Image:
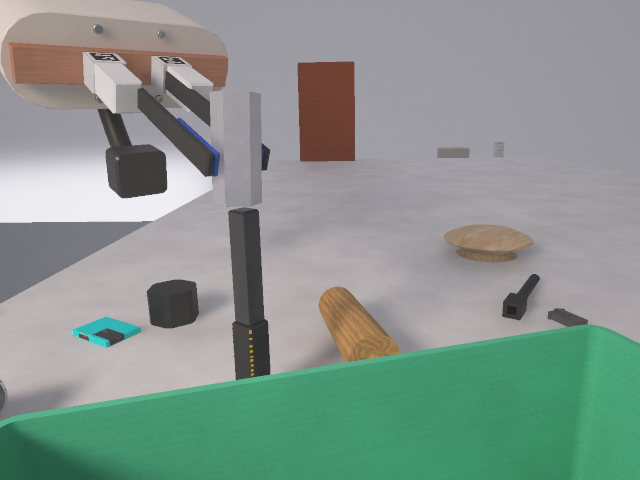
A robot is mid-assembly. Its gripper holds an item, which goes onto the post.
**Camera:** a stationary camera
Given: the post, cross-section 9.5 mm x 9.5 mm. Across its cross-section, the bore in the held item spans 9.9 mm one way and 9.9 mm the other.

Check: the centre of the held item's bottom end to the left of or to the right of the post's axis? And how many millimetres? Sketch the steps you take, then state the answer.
Leading end at [237, 203], post at [243, 209]
Gap along the axis ≈ 2.6 mm
Pushed straight on, it lands at [238, 210]
Its miss has a component of 5.4 px to the left
Scale that way ≈ 2.42 px/mm
Offset = 5.4 / 2.42 = 2.2 mm
Answer: 2.2 mm left

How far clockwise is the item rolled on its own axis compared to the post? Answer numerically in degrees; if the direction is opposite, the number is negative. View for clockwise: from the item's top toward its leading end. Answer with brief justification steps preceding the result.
Across its leading end, its midline runs from [218, 205] to [255, 202]
Matched to the post, that would run from [221, 205] to [252, 201]
So it's rolled about 10° clockwise
Answer: 10

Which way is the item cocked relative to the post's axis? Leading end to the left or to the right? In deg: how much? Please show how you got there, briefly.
Leading end at [237, 203]
30 mm back along its center line: [236, 130]
If it were straight, that would be at [233, 130]
The difference has a component of 3.2 px to the right
At about 2.52 px/mm, that's 3.2 / 2.52 = 1.3 mm
Its top leans asin(1.3 / 30) = 2° that way, so its leading end points to the left
Answer: 2 deg left

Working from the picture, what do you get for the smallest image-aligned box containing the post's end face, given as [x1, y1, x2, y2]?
[229, 207, 256, 211]

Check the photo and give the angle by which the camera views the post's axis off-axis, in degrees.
80

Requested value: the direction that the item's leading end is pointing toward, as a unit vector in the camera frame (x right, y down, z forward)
[-0.02, 0.98, 0.20]

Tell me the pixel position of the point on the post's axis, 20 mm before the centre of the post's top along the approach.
[240, 161]

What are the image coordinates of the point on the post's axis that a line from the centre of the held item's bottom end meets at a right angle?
[243, 203]

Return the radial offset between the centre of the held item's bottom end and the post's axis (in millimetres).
2.4
